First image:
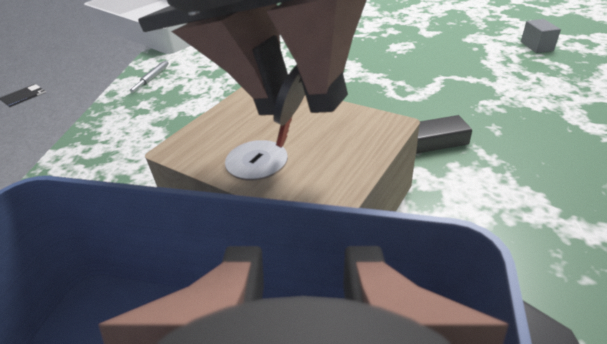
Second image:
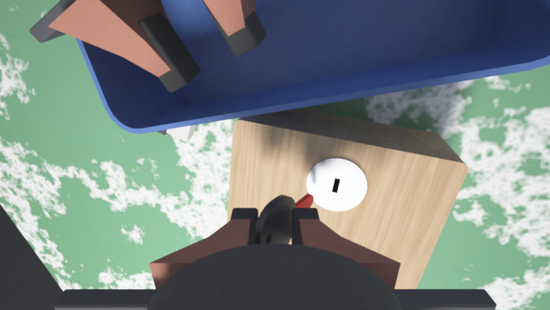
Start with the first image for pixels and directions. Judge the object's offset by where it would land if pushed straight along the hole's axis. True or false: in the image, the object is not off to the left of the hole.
True

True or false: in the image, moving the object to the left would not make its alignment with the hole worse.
True

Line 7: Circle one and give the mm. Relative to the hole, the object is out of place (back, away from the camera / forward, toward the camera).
Forward, toward the camera, 2.0 mm

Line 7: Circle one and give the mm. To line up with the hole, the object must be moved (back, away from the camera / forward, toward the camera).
Back, away from the camera, 2.0 mm

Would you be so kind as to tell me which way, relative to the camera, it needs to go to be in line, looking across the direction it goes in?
Away from the camera

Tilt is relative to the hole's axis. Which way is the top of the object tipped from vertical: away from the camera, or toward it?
toward

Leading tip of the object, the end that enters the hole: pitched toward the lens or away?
Away

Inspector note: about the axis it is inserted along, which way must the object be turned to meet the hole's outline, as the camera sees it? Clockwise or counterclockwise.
clockwise

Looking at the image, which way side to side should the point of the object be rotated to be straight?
Right

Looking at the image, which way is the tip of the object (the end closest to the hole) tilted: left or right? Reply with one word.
left

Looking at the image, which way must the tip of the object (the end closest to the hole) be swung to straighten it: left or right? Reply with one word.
right
